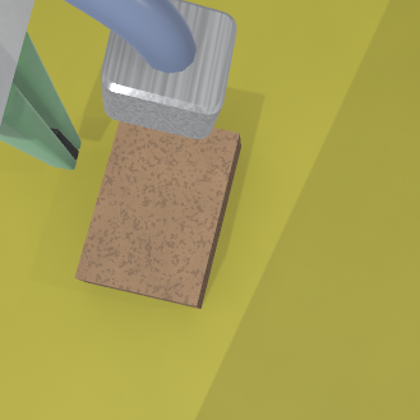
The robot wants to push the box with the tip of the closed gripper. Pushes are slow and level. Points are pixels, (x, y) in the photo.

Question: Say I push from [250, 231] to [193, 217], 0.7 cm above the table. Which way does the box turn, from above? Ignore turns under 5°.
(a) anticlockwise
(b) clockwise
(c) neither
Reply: c
